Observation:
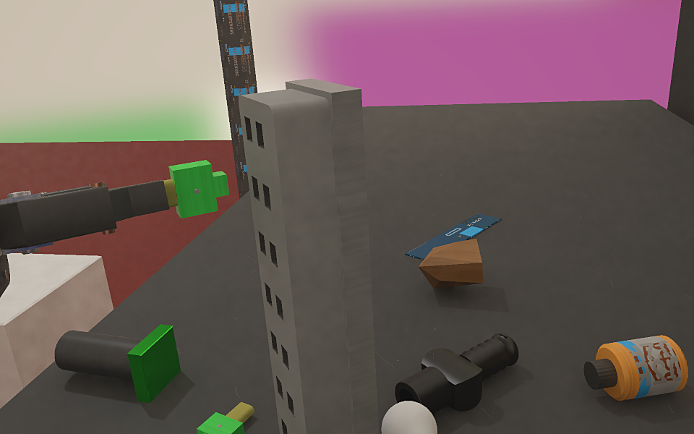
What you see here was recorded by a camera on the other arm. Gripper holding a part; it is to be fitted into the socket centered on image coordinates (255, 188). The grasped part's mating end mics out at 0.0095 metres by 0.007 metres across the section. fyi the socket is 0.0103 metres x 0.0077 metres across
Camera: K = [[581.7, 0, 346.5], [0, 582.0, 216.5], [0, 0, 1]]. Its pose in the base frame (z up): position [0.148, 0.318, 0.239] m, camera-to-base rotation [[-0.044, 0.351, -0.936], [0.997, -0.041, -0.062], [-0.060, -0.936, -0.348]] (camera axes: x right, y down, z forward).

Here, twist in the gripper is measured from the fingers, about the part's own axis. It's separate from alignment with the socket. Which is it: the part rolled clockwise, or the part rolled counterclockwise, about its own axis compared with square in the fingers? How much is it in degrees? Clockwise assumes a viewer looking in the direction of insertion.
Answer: 14 degrees clockwise
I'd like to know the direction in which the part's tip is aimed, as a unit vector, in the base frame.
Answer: [-0.49, 0.87, 0.00]
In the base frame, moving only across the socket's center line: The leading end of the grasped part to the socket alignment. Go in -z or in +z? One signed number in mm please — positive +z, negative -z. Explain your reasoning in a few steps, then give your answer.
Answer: Move down in the image ≈ 5.1 mm, along [0.25, 0.14, -0.96]
Move away from the camera ≈ -2.8 mm, along [-0.83, -0.47, -0.29]
z: 5.1 × -0.96 + -2.8 × -0.29 = -4.1 mm
So: -4.1
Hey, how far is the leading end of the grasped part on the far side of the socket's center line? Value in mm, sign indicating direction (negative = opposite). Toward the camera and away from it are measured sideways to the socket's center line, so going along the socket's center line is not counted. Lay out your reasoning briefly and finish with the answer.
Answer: Tip at (225, 182), socket at (255, 188)
Gap along the axis ≈ 12.2 mm
Pushed straight in, it lands at (251, 177)
Its miss has a component of 1.7 px away from the camera
Scale that way ≈ 0.6 px/mm
Offset = 1.7 / 0.6 = 2.8 mm
So: 2.8
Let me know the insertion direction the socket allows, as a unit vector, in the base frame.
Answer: [-0.49, 0.87, 0.00]
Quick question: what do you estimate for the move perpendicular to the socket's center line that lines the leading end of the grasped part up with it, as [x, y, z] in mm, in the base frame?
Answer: [3.7, 2.1, -4.0]
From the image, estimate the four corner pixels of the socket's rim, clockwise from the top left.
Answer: (251, 175), (257, 179), (259, 201), (254, 196)
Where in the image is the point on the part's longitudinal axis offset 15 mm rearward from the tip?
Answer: (192, 189)
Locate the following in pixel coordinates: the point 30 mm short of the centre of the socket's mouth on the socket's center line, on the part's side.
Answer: (189, 201)
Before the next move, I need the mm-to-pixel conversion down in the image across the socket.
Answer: 2.2
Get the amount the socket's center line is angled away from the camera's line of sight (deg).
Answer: 74
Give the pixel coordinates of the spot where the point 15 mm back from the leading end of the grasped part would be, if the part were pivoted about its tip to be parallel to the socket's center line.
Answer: (192, 189)
